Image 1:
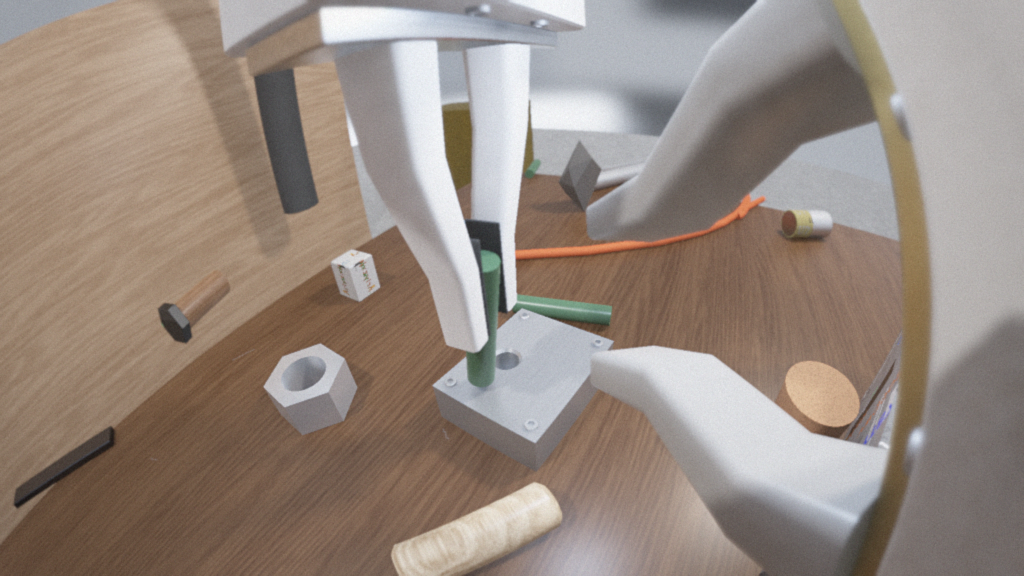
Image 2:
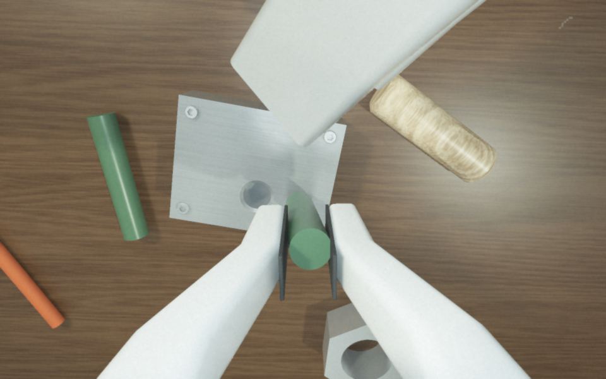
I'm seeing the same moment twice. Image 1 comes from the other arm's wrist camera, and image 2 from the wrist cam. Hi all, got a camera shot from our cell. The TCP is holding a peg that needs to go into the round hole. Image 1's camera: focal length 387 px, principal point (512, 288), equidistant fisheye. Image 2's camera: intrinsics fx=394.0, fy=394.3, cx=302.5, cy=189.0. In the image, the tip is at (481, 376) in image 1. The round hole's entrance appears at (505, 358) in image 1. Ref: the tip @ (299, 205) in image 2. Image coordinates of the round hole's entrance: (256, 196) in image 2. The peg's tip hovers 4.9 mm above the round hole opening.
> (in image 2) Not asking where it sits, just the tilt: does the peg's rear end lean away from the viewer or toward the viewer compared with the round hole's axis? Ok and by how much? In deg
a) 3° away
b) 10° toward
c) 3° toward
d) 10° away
b

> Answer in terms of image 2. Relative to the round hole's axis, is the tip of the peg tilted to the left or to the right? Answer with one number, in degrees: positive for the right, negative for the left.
-2

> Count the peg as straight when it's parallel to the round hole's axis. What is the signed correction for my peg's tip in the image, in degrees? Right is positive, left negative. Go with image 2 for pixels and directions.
2°
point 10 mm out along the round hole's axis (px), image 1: (504, 341)
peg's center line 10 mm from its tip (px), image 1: (481, 360)
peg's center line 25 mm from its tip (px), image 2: (303, 220)
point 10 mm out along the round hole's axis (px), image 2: (253, 205)
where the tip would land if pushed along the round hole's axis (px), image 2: (299, 201)
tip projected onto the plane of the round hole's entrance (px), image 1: (482, 384)
